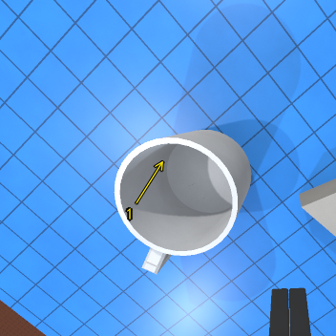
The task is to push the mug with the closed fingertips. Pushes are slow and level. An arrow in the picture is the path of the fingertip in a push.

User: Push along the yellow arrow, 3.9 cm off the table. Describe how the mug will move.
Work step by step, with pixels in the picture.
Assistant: The push goes from (136, 203) to (162, 162).
In the picture, it goes mostly up.
The center of mass is at (194, 189).
The push's line passes left of the center of mass.
Pushing up, left of the center of mass, turns it clockwise.
Answer: It slides, and turns clockwise by about 35° (seen from above).
